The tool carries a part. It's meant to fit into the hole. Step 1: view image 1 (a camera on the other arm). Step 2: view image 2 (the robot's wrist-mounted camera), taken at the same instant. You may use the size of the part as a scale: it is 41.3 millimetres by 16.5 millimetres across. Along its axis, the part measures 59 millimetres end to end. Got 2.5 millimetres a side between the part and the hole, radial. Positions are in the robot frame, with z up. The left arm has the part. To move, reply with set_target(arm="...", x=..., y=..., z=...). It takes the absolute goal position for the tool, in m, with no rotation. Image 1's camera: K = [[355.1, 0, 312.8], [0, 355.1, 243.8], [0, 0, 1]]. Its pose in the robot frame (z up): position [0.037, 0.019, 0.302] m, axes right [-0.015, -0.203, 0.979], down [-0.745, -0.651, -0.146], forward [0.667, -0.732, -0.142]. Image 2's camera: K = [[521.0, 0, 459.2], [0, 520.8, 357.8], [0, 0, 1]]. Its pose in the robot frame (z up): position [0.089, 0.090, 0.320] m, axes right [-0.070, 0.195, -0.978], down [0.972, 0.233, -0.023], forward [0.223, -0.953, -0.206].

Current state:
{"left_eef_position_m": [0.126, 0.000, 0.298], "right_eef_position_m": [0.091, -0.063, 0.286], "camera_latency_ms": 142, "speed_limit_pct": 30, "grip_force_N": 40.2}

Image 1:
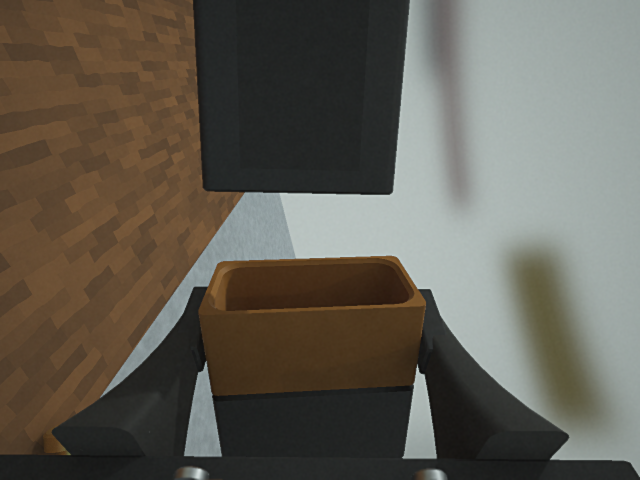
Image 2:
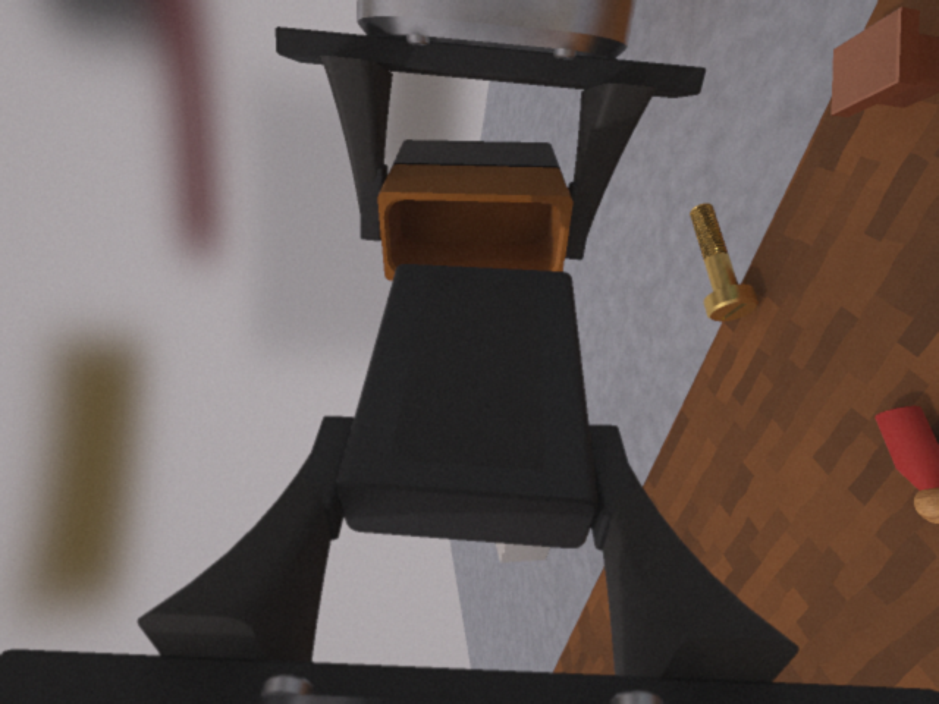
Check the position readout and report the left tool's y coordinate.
0.000 m

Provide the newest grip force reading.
40.2 N

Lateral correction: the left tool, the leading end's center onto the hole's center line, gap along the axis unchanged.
set_target(arm="left", x=0.123, y=0.001, z=0.301)

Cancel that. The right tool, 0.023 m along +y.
set_target(arm="right", x=0.091, y=-0.040, z=0.286)
